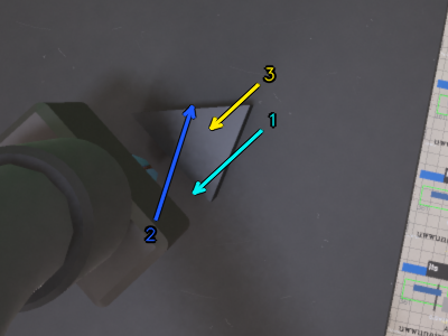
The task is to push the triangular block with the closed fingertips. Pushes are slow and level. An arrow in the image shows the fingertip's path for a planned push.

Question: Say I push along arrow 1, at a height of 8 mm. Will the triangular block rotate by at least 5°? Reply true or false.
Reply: true
